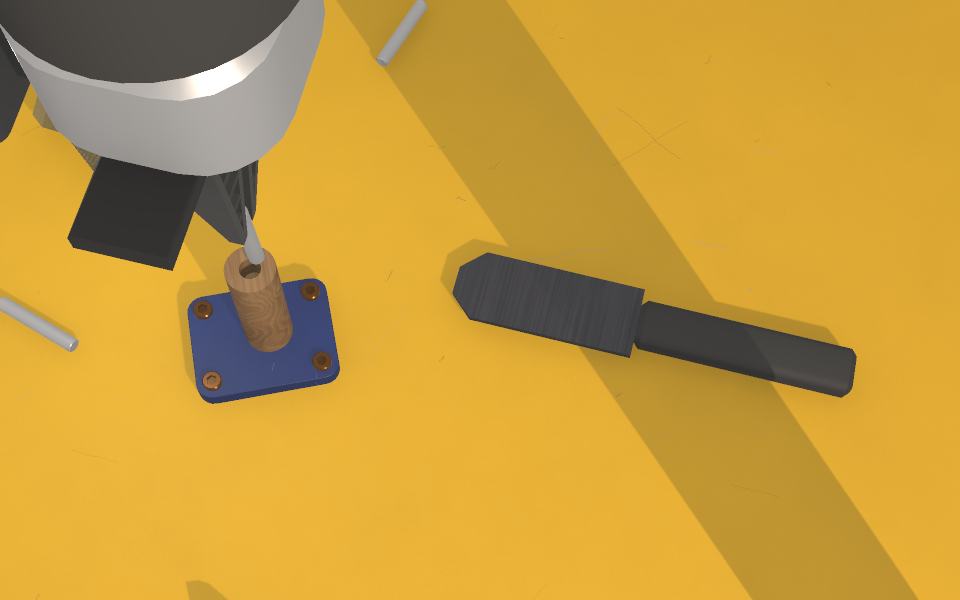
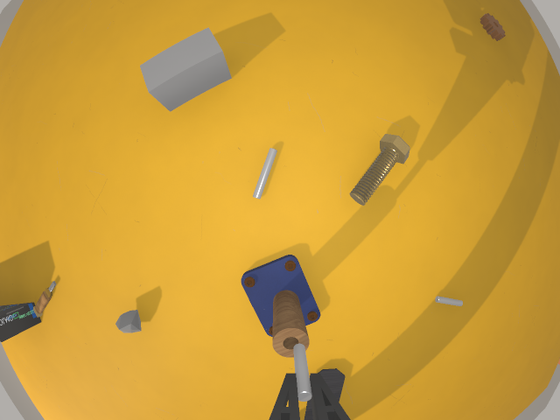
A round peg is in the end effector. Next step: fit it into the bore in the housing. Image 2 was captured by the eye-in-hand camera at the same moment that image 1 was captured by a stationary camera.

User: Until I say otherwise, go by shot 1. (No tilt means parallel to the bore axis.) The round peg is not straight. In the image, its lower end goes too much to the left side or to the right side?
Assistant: right
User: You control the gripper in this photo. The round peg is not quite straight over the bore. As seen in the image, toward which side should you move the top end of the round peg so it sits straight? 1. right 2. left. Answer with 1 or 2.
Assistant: 1
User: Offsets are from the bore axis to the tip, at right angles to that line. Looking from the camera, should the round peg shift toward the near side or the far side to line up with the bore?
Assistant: Near side
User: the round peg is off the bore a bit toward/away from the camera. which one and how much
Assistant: away, 2 mm
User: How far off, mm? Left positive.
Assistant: -3 mm
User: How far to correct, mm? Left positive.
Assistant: 3 mm
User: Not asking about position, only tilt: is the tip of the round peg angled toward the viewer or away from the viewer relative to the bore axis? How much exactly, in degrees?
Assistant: 1 degree away
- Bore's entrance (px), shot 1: (249, 268)
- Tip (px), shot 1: (256, 257)
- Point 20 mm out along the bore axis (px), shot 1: (240, 239)
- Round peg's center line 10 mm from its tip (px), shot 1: (251, 243)
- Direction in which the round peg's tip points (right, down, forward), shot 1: [0.01, 0.39, 0.92]
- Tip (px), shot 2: (299, 347)
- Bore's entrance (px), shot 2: (290, 343)
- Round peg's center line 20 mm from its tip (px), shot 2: (302, 376)
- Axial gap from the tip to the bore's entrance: 0.2 cm
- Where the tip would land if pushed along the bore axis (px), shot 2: (298, 345)
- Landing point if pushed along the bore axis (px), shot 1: (257, 260)
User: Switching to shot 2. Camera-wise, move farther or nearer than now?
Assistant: Nearer
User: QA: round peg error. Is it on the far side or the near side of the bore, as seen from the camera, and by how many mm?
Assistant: Far side, 2 mm
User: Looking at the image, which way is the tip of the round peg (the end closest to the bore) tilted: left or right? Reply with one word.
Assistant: right
